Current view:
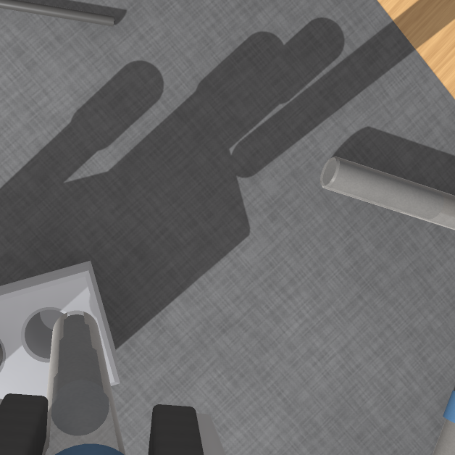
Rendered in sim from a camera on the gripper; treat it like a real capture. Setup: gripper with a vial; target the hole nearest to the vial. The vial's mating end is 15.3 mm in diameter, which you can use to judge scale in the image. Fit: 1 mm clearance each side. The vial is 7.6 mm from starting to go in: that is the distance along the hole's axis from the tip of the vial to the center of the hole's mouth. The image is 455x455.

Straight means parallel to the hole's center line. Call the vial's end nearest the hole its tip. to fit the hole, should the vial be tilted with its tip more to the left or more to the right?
right
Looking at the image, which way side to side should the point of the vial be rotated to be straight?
Right
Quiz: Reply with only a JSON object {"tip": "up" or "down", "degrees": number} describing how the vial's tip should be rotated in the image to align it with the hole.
{"tip": "down", "degrees": 4.9}
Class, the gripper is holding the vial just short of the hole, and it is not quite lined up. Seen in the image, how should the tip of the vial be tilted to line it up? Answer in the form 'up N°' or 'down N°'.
down 4.9°
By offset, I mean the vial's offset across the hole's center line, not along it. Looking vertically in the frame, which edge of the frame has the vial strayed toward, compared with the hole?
The top edge
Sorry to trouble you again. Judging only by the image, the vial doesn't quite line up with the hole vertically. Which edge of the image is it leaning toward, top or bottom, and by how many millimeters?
Top, 2.6 mm
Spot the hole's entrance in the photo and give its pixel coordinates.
[49, 334]
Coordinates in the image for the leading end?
[75, 331]
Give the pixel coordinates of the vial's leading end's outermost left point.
[54, 332]
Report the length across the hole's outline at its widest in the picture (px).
51
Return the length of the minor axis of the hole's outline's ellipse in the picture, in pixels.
48
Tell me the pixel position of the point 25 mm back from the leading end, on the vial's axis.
[77, 359]
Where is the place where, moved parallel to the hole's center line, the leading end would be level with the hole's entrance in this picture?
[76, 326]
